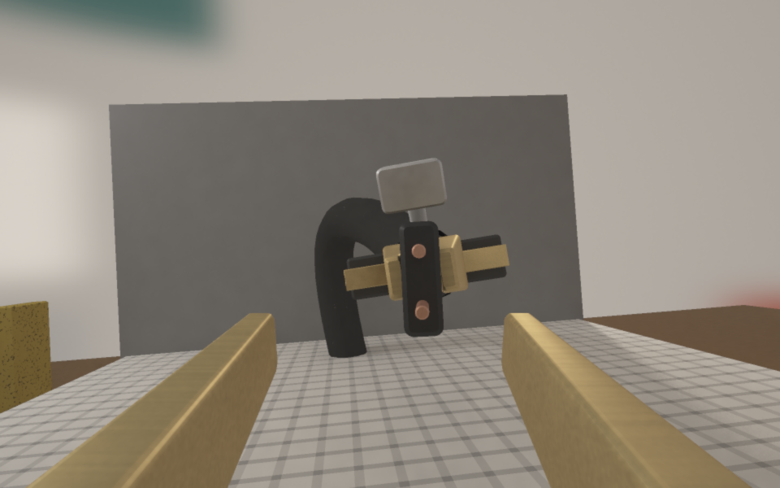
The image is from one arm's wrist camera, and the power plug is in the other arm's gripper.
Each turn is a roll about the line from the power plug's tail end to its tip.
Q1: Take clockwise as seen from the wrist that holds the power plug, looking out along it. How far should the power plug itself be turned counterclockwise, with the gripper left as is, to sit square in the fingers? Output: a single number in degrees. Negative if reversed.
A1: -6
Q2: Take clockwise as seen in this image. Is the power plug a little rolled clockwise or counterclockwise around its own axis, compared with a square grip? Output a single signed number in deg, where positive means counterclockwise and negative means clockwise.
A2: -6
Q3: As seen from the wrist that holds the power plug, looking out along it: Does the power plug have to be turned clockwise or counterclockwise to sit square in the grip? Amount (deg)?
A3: 6° clockwise
